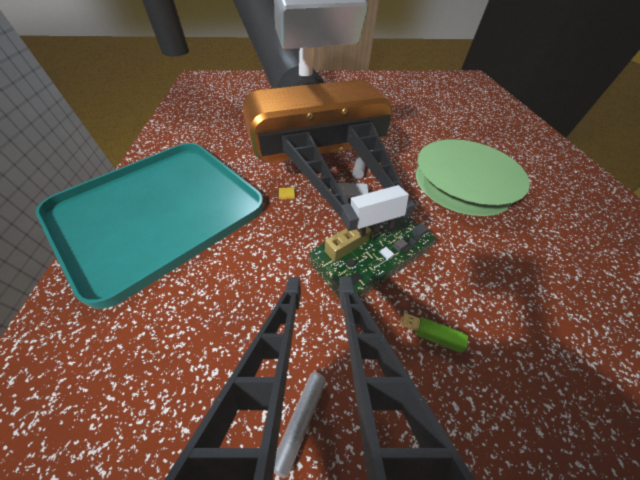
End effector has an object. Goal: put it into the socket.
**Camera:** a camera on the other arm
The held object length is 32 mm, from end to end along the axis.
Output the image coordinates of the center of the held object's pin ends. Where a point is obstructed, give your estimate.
(376, 230)
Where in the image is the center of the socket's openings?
(348, 234)
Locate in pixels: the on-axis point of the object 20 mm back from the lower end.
(378, 210)
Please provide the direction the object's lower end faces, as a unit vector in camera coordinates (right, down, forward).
[0.09, 0.73, 0.68]
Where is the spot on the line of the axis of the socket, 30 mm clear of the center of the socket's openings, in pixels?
(353, 207)
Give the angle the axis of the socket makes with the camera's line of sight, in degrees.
40.2
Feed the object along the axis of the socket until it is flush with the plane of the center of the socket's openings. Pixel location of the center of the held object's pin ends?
(374, 237)
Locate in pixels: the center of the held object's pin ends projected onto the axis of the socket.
(350, 228)
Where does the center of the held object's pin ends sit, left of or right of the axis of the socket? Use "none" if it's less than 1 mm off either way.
Right
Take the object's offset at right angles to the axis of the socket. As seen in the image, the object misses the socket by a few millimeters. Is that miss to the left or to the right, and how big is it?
To the right, 20.3 mm
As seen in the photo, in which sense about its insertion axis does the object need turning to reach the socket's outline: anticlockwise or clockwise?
anticlockwise
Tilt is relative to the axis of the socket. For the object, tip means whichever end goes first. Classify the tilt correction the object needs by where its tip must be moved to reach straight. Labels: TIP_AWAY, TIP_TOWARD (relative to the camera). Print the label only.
TIP_AWAY
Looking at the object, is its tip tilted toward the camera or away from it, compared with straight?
toward
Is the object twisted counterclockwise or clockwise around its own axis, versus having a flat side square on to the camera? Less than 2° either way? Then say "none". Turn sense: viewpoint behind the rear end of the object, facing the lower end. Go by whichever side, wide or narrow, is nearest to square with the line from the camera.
Counterclockwise
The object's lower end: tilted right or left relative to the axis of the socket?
Right
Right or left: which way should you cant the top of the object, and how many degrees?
Right, 8.7 degrees
